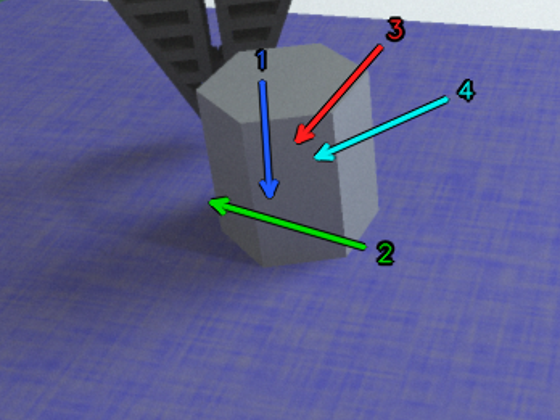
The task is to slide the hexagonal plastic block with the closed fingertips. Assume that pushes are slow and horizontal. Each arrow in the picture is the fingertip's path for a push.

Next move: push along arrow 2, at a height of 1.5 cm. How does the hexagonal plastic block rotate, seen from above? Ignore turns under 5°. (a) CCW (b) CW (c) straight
b
